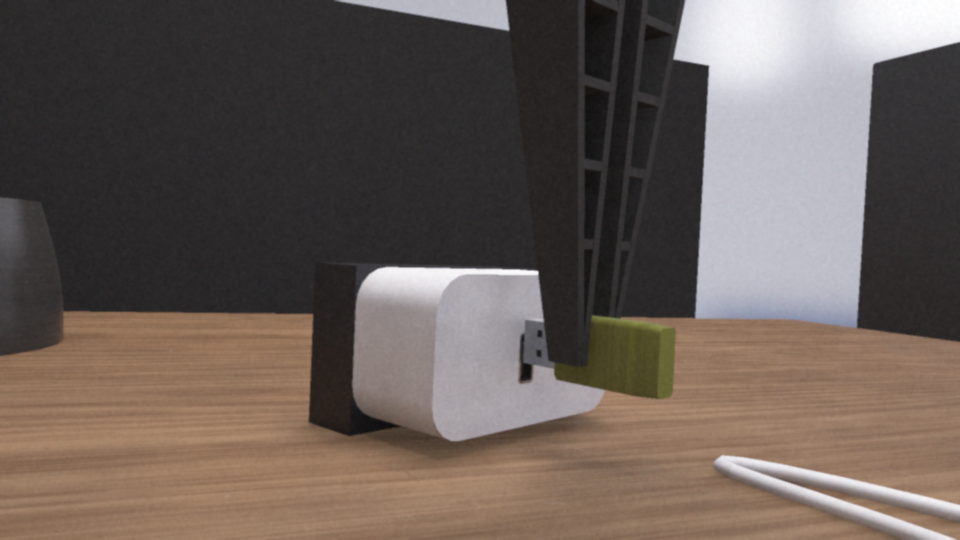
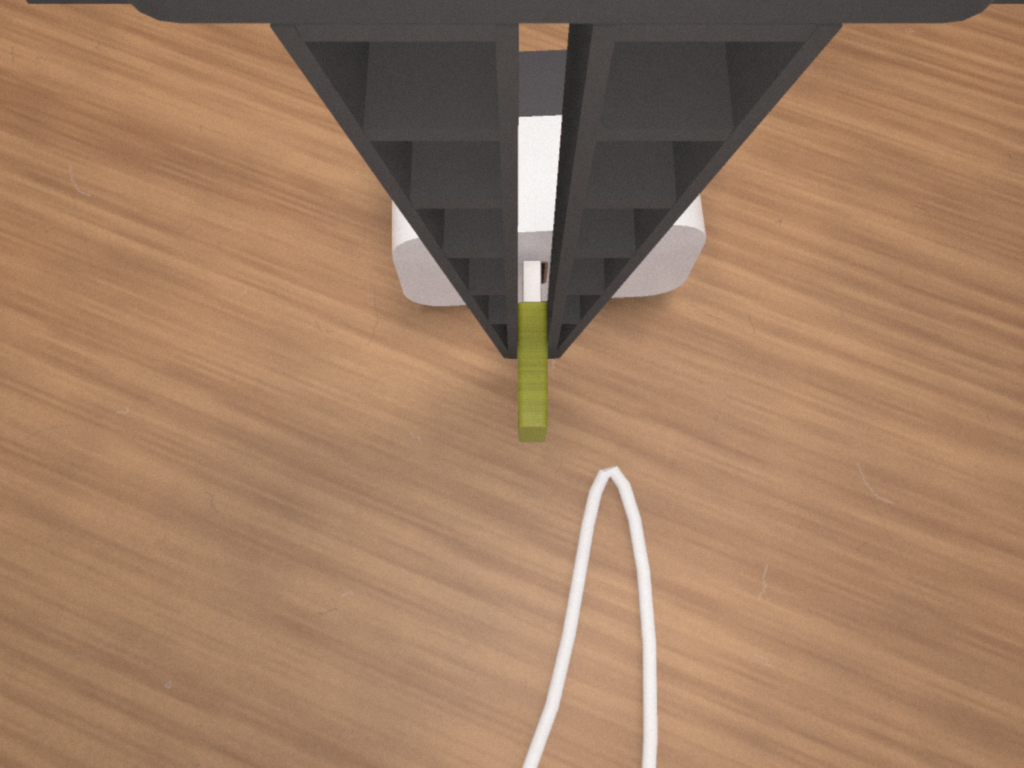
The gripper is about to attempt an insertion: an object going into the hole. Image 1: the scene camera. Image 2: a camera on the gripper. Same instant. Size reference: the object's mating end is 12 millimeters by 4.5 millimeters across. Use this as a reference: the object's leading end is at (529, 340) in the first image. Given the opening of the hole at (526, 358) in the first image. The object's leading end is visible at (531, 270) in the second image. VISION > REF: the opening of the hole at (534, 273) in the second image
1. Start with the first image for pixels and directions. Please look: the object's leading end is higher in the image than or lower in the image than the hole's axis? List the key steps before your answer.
Tip at (529, 340), hole at (526, 358)
Gap along the axis ≈ 1.5 mm
Pushed straight in, it lands at (524, 339)
Its miss has a component of 18.0 px toward the top of the picture
Scale that way ≈ 3.64 px/mm
Offset = 18.0 / 3.64 = 4.9 mm
So: Higher

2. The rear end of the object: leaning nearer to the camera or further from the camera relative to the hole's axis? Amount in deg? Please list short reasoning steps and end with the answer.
If it were straight, the object would be seen about 52° from end-on
It's seen about 49° from end-on
Its rear end leans 52 - 49 = 3° nearer to the camera, so its tip points further from the camera
So: 3° nearer

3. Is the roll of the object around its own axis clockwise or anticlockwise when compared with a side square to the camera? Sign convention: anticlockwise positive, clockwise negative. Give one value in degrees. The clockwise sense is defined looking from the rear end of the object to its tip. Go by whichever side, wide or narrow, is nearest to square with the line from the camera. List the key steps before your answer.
Across its tip, its midline runs from (528, 362) to (530, 318)
Square to the camera, that would run from (525, 362) to (532, 318)
So it's rolled about 10° anticlockwise
So: 10

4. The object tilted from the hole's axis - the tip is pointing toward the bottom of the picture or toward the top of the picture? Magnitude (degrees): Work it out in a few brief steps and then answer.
Tip at (529, 340)
30 mm back along its center line: (620, 355)
If it were straight, that would be at (624, 355)
The difference has a component of 1.2 px toward the bottom of the picture
At about 4.1 px/mm, that's 1.2 / 4.1 = 0.3 mm
Its rear end leans asin(0.3 / 30) = 1° that way, so its tip points toward the top of the picture
So: 1° up

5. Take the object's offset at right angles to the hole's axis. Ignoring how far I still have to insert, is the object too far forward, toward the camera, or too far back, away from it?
It's too far forward.

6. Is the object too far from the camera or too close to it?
Too close to the camera, by 2.0 mm.

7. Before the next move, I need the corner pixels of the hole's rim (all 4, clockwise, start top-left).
(522, 336), (533, 335), (531, 379), (519, 381)

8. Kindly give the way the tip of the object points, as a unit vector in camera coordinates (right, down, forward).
[-0.69, -0.05, 0.72]

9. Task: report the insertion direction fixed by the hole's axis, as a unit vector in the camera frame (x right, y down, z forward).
[-0.73, -0.05, 0.68]

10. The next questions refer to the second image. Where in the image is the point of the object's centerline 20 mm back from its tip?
(531, 344)

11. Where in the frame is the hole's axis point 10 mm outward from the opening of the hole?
(537, 308)

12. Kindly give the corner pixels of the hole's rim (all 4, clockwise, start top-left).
(525, 263), (545, 262), (543, 282), (525, 283)

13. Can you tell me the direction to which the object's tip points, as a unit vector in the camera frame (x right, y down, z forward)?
[0.00, -0.95, 0.31]

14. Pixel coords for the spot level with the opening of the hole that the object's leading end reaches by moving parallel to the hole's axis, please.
(531, 264)

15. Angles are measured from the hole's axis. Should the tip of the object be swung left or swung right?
It should be swung left.
